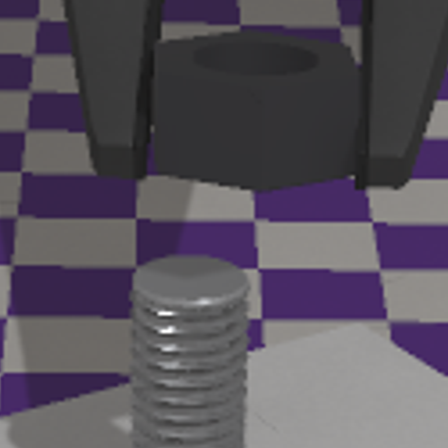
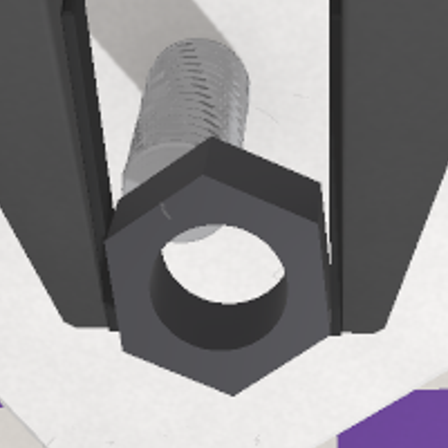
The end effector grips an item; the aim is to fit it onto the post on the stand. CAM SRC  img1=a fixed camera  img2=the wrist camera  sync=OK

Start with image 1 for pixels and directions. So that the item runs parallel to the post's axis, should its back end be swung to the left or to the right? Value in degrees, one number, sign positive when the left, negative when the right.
0
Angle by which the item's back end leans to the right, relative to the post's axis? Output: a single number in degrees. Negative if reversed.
0
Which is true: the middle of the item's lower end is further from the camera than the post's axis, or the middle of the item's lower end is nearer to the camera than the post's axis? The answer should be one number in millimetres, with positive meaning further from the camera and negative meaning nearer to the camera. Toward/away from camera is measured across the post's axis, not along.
0.8
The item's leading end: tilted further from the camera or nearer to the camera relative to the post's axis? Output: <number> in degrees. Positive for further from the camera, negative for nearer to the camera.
-5
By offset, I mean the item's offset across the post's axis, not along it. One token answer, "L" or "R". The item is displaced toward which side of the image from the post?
R
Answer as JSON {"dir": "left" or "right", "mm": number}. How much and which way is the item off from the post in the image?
{"dir": "right", "mm": 4.9}
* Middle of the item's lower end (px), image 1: [253, 159]
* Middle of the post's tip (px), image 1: [190, 277]
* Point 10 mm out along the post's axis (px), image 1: [192, 164]
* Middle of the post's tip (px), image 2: [177, 194]
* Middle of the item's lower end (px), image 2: [226, 243]
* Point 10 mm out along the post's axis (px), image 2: [166, 251]
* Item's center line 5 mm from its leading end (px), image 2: [221, 269]
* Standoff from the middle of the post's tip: 10.3 mm
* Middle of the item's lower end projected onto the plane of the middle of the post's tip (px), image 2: [234, 185]
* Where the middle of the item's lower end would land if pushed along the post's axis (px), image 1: [250, 275]
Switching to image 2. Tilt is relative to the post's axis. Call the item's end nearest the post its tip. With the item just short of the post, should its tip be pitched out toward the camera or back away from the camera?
Out toward the camera
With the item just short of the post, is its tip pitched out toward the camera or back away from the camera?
Back away from the camera
